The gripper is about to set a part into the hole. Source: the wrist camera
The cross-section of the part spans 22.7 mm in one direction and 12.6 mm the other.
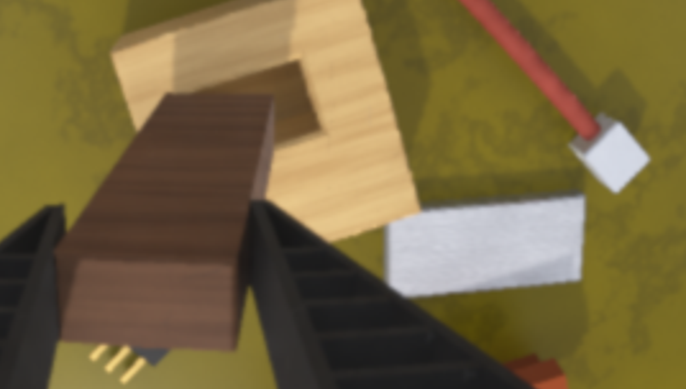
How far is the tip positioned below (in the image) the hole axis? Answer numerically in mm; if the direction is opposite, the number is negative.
0.4
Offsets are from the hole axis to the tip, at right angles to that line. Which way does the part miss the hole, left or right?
left
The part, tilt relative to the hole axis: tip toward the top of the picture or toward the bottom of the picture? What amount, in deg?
2 degrees up
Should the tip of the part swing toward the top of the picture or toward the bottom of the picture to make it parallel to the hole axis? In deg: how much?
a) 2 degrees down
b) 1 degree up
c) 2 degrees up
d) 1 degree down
a
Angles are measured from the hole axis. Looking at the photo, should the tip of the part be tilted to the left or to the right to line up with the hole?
To the left.
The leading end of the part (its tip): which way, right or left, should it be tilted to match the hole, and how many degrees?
Left, 6°
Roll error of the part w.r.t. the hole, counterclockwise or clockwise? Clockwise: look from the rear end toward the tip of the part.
Clockwise
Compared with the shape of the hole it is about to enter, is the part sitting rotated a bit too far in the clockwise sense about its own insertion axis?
Yes
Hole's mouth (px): (252, 114)
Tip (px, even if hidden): (220, 121)
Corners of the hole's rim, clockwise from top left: (180, 96), (300, 59), (322, 131), (204, 168)
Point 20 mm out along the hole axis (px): (255, 136)
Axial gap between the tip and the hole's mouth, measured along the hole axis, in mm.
Hard to tell from nearly end-on: roughly 0 to 21 mm. A side view would help.
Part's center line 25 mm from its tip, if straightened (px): (220, 151)
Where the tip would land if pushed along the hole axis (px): (220, 115)
